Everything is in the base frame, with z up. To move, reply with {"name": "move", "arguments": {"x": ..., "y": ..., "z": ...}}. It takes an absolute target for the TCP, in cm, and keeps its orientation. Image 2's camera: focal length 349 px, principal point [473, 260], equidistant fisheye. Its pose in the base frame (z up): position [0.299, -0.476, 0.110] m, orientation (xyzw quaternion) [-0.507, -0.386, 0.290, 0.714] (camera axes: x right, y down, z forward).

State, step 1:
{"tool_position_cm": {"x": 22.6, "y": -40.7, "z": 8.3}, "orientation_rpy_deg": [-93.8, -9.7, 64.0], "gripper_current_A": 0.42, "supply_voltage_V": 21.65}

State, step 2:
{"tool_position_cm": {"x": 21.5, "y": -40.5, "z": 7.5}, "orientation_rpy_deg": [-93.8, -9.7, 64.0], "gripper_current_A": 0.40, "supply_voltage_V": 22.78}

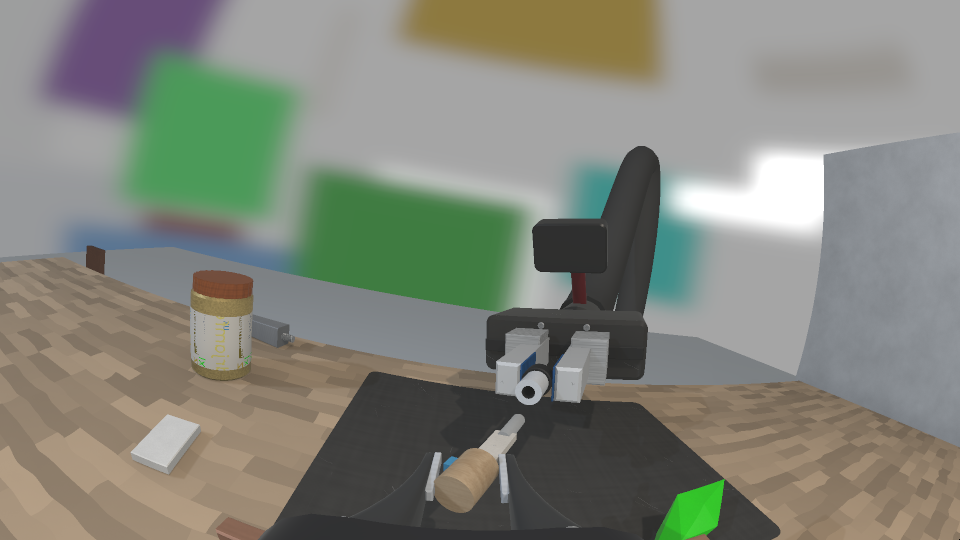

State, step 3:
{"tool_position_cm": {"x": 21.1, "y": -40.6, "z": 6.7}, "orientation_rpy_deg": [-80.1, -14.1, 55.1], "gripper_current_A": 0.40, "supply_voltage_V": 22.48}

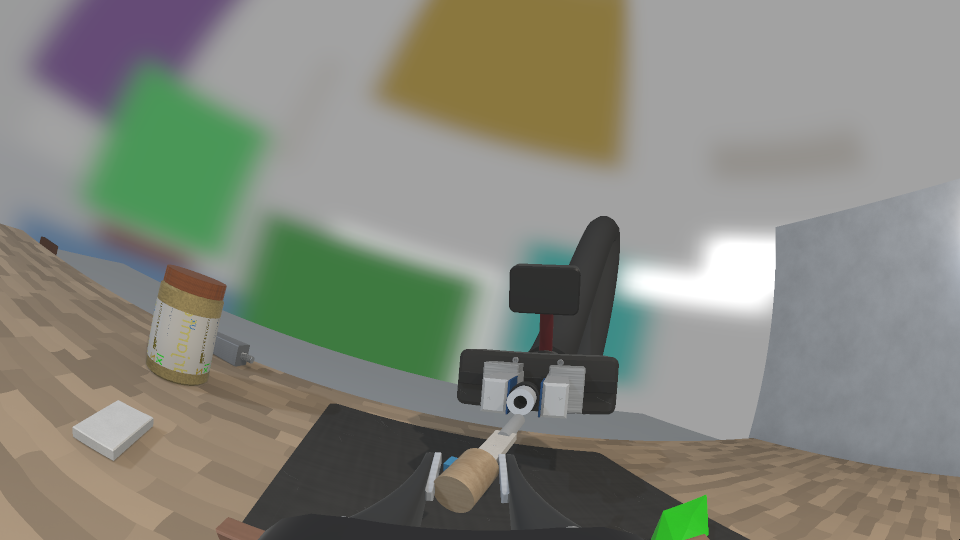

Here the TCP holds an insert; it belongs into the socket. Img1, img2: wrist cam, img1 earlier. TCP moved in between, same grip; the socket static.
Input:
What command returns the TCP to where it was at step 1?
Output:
{"name": "move", "arguments": {"x": 22.6, "y": -40.7, "z": 8.3}}

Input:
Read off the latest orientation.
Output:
[-80.1, -14.1, 55.1]
